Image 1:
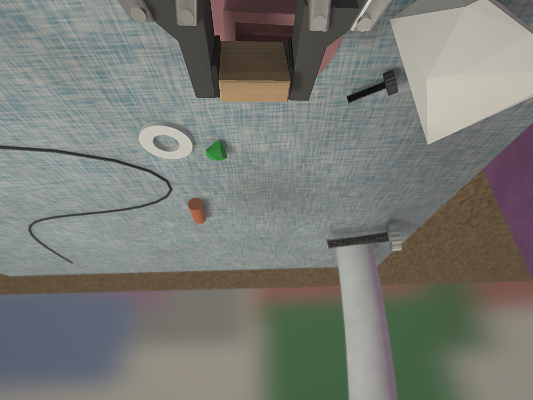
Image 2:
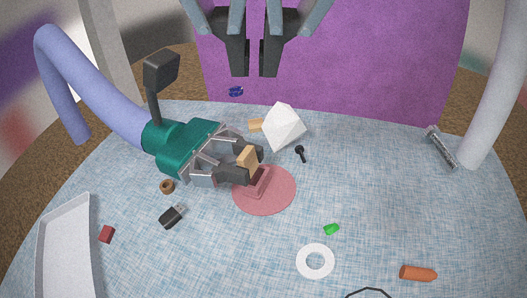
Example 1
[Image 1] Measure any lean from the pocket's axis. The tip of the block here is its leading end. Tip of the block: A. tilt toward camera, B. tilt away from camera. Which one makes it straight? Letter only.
A
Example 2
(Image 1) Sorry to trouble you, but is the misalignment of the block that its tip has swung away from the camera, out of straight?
Yes
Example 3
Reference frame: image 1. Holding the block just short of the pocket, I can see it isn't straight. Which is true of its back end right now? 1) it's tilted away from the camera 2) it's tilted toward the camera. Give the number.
2
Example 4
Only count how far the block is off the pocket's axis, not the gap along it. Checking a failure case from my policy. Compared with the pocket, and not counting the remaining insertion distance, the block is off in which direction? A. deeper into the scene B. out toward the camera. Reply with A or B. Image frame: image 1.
B
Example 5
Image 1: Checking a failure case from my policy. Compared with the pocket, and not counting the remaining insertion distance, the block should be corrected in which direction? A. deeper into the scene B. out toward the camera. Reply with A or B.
A
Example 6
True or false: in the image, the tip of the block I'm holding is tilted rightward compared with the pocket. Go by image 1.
False
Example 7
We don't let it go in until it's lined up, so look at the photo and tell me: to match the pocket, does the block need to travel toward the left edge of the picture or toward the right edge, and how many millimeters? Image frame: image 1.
Toward the right edge, 6.7 mm
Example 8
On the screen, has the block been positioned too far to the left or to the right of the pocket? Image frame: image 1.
It has been positioned too far to the left.
